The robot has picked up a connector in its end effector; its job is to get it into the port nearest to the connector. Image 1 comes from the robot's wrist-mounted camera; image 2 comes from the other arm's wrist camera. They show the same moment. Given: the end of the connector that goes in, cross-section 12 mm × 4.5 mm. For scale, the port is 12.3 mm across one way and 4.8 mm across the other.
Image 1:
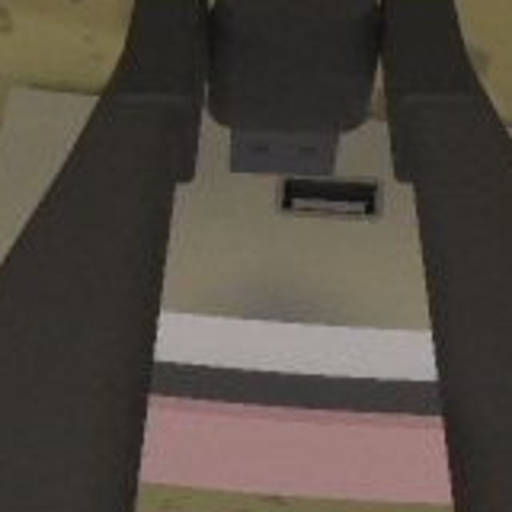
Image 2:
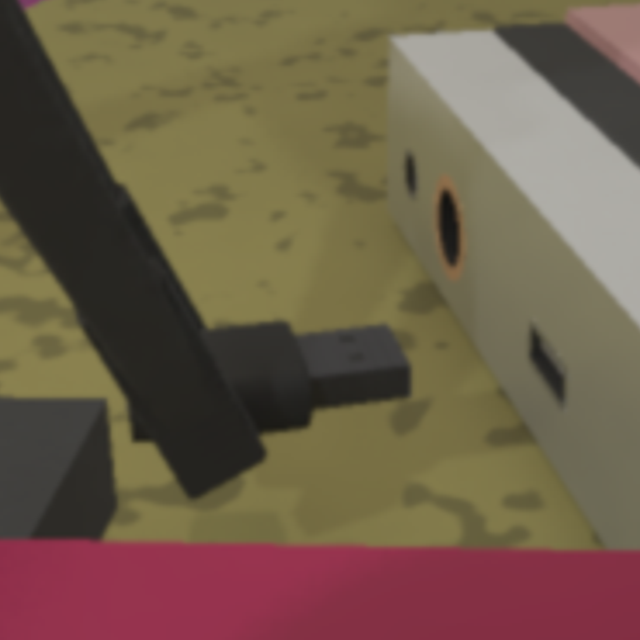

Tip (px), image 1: (281, 159)
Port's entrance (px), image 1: (329, 196)
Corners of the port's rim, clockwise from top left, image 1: (284, 177), (377, 184), (375, 215), (281, 209)
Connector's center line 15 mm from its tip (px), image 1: (289, 87)
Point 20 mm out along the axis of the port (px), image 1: (338, 118)
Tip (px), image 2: (399, 359)
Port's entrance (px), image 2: (547, 364)
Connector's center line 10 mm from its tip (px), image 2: (316, 370)
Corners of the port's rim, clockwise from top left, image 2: (532, 325), (565, 371), (563, 405), (530, 358)
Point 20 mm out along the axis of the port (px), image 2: (395, 383)
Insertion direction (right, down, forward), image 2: [0.96, -0.11, 0.26]
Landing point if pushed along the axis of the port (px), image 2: (568, 339)
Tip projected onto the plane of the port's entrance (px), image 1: (277, 239)
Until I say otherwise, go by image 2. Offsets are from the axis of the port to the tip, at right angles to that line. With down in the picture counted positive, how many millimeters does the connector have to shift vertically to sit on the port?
2.8 mm
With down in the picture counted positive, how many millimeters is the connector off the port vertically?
-2.8 mm
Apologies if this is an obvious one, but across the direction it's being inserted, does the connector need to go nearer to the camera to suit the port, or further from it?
further
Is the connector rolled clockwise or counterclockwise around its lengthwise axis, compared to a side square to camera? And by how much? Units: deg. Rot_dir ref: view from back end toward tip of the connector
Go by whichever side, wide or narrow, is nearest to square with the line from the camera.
26 degrees clockwise
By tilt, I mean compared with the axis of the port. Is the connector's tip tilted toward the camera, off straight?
Yes.
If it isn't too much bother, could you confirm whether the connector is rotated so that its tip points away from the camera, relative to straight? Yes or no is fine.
No
